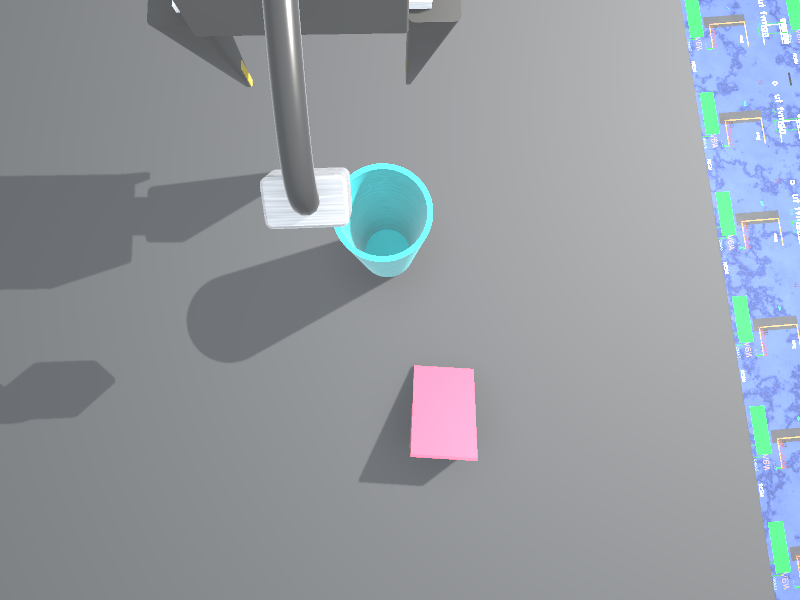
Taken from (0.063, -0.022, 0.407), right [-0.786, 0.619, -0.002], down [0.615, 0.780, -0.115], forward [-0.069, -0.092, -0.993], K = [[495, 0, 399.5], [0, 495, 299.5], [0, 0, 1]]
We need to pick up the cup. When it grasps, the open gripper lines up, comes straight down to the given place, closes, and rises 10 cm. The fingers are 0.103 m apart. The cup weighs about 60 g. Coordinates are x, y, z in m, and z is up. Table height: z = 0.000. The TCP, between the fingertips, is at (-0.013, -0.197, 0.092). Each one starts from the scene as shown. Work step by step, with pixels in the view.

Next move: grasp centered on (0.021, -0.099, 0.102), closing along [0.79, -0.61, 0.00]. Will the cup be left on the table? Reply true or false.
Open fingertips: (297, 221) and (460, 218)
Their height above the table: 0.102 m
Way in: clear.
The fingers overlap it by 0.012 m from their tips.
Width at the pads: 0.061 m
Once gripped, the pads press on it head-on.
Weight: about 60 g
Center of mass: (385, 235), 0.002 m horizontally from the middle of where it's gripped
The pads can hold that.
Answer: false

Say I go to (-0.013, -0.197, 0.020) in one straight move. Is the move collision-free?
Path of the gripper's tip: (328, 82) to (341, 131)
Height above the table: 0.092 m to 0.020 m
After 0.050 m, the body of the gripper hits the cup at (345, 236).
Answer: No

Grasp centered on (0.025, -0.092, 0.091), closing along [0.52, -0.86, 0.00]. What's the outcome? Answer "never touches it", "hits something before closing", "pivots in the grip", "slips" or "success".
Open fingertips: (306, 209) and (454, 264)
Their height above the table: 0.091 m
Way in: clear.
The fingers overlap it by 0.023 m from their tips.
Width at the pads: 0.059 m
Once gripped, the pads press on it about 15° from head-on.
Weight: about 60 g
Center of mass: (385, 235), 0.010 m horizontally from the middle of where it's gripped
The pads can hold that.
Answer: success

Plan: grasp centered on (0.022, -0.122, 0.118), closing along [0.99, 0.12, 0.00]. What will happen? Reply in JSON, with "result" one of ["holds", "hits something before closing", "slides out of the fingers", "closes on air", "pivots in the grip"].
Open fingertips: (290, 244) and (412, 127)
Their height above the table: 0.118 m
Way in: clear.
Between the pads: nothing. They close 0.004 m short of it.
Answer: {"result": "closes on air"}

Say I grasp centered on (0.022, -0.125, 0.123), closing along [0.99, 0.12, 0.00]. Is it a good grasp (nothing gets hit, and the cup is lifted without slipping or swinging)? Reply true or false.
Open fingertips: (285, 237) and (409, 119)
Their height above the table: 0.123 m
Way in: clear.
Between the pads: nothing. They close 0.009 m short of it.
Answer: false

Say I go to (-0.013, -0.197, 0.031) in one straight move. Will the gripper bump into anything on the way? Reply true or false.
Path of the gripper's tip: (328, 82) to (339, 124)
Height above the table: 0.092 m to 0.031 m
After 0.050 m, the body of the gripper hits the cup at (345, 236).
Answer: true

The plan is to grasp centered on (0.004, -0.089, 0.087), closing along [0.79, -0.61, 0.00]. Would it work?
Open fingertips: (331, 223) and (486, 221)
Their height above the table: 0.087 m
Way in: clear.
The fingers overlap it by 0.027 m from their tips.
Width at the pads: 0.062 m
Once gripped, the pads press on it head-on.
Weight: about 60 g
Center of mass: (385, 235), 0.001 m horizontally from the middle of where it's gripped
The pads can hold that.
Answer: Yes.
